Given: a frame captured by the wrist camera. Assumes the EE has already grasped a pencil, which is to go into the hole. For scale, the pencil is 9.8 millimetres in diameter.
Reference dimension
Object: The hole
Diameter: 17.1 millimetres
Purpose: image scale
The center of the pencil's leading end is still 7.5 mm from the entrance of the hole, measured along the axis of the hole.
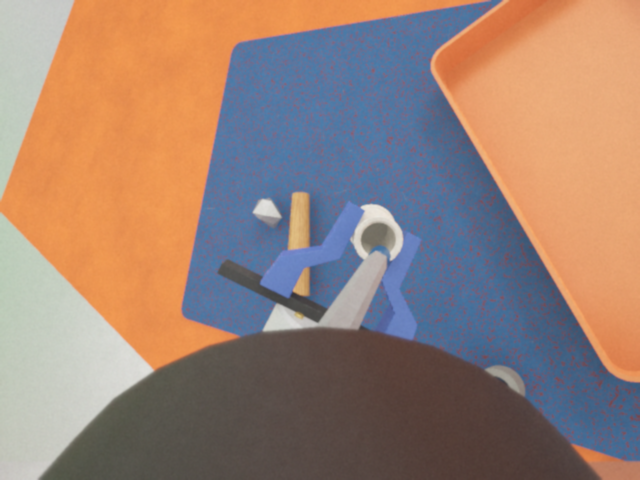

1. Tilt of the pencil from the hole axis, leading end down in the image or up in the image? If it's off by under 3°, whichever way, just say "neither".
neither

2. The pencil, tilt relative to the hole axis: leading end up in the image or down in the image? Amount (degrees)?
Down, 1°

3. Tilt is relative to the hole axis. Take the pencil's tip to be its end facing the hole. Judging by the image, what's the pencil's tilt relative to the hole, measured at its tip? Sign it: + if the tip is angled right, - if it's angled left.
13°

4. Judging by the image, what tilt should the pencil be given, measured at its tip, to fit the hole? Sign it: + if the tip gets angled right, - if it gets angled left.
-13°

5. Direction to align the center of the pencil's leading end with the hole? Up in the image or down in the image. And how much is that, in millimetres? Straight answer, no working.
Up, 5.8 mm

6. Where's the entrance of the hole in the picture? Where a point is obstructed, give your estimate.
[378, 240]

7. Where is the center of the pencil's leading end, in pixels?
[380, 255]

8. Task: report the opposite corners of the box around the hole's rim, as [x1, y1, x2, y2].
[360, 222, 396, 257]

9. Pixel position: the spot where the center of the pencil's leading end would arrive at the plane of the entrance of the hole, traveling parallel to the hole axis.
[378, 252]

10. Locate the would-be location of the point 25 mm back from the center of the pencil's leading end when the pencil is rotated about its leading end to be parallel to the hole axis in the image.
[387, 268]
